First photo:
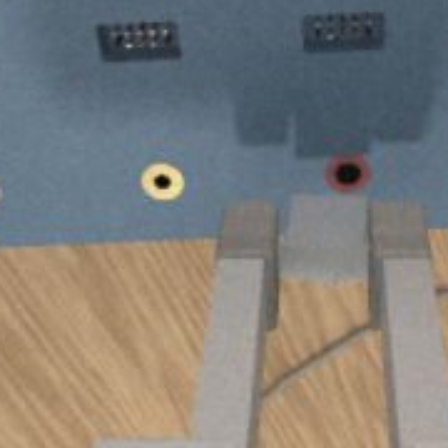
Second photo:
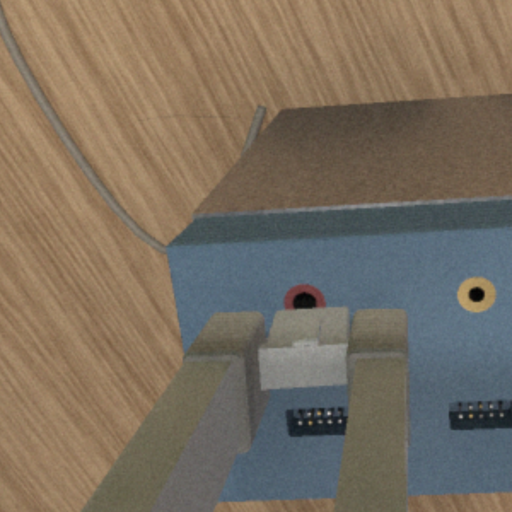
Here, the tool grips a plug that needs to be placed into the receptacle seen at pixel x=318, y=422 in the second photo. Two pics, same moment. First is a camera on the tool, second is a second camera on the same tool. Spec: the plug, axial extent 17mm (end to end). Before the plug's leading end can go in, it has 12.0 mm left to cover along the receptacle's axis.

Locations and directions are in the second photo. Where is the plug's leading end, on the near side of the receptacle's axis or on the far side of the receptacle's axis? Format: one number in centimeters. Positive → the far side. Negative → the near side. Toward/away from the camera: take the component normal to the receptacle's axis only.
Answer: -3.3
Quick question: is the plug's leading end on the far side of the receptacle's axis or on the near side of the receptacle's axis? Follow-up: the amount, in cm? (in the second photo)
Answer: Near side, 3.3 cm
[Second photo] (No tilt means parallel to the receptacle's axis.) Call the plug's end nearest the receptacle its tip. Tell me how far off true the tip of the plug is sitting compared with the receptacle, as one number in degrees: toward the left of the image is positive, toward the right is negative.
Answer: 4°
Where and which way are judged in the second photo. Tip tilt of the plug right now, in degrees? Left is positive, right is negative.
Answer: +4°
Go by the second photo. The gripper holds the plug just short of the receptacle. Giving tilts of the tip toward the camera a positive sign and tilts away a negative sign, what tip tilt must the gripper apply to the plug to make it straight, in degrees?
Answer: +6°
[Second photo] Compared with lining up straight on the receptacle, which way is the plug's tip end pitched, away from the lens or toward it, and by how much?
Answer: Away from the lens, 6°
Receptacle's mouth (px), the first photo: [343, 33]
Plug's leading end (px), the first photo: [330, 209]
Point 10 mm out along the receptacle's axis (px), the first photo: [345, 53]
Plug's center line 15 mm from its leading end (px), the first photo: [324, 257]
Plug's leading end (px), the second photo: [313, 324]
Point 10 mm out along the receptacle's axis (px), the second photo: [311, 451]
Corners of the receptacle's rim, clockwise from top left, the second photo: [284, 409], [349, 406], [352, 434], [288, 437]
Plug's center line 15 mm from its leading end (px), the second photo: [307, 360]
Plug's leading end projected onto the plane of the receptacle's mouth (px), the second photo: [321, 298]
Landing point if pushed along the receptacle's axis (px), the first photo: [328, 179]
